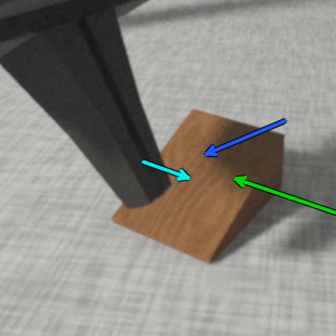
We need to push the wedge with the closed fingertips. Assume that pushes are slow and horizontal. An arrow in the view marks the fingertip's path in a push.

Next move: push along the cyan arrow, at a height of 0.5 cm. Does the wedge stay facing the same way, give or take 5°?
Yes
